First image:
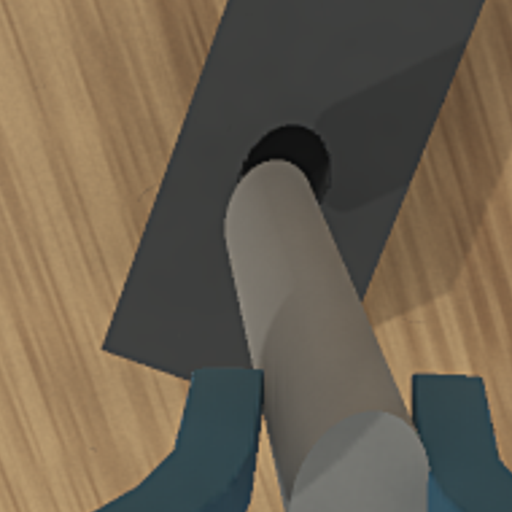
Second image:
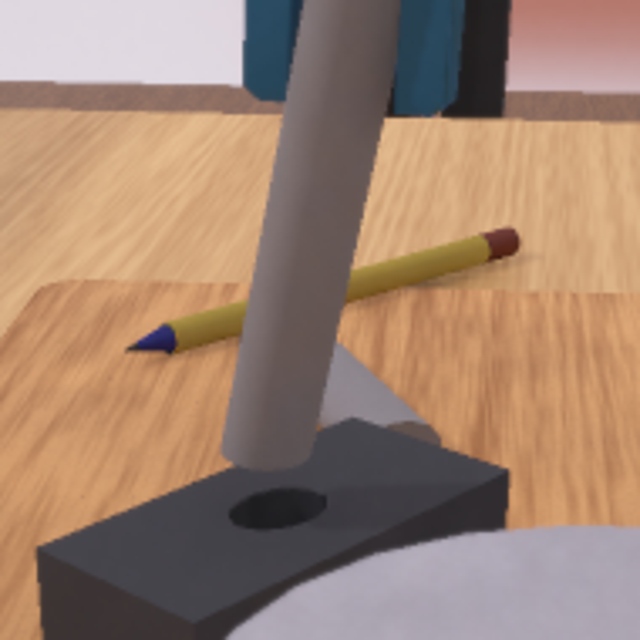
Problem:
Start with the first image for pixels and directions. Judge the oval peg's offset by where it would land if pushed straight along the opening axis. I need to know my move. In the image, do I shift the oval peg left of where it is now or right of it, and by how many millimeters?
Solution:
Right of it, 0.9 mm

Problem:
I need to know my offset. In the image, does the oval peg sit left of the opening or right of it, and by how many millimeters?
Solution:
Left of it, 0.9 mm

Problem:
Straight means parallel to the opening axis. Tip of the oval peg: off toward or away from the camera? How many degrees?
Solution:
Away, 4°

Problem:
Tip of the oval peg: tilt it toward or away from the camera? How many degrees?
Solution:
Toward, 4°

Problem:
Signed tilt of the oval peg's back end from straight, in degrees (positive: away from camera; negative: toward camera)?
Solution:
-4°

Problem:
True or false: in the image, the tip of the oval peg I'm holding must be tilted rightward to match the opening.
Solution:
True

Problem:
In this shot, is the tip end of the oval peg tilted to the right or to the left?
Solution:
It's tilted to the left.

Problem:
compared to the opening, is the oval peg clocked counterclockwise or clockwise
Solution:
counterclockwise

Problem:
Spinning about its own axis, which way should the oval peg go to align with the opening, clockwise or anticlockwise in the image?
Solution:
It should go clockwise.

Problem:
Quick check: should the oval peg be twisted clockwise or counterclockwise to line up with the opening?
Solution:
clockwise

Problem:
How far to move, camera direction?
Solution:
2.0 mm toward the camera.

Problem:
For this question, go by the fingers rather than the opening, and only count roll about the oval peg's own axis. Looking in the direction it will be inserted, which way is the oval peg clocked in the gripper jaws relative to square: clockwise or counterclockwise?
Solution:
Clockwise

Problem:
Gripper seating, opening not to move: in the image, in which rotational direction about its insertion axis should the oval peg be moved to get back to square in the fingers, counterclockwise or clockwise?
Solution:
Counterclockwise

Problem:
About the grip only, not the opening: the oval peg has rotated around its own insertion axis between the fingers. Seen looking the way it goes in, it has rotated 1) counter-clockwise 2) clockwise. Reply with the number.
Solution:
2
